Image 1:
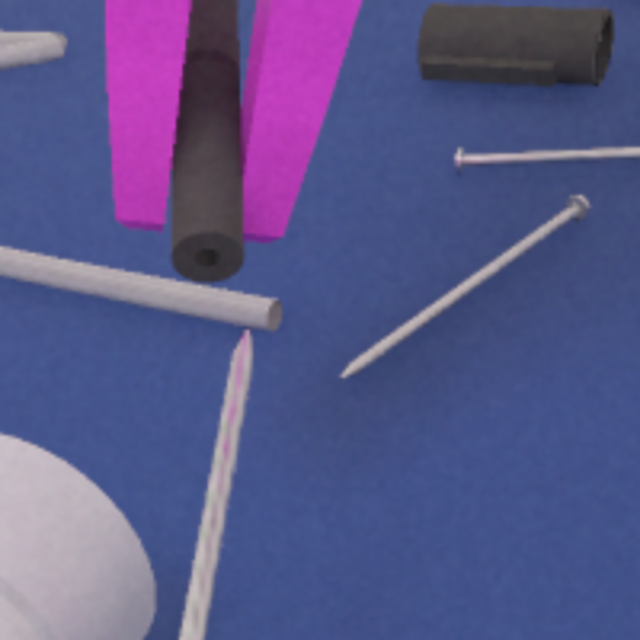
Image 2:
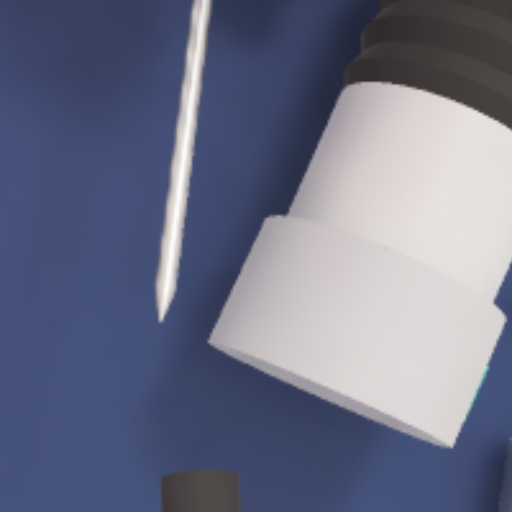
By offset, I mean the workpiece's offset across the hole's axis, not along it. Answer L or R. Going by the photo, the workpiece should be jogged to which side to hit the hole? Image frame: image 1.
L
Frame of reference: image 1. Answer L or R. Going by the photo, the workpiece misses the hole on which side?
R
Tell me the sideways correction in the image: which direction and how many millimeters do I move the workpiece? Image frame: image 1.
Left, 4 mm
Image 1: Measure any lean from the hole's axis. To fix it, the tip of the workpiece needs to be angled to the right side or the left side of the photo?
It needs to be angled to the left side.
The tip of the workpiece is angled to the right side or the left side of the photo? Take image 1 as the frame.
It is angled to the right side.
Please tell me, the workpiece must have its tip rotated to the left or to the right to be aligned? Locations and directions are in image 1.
To the left.
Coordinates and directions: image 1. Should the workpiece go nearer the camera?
No
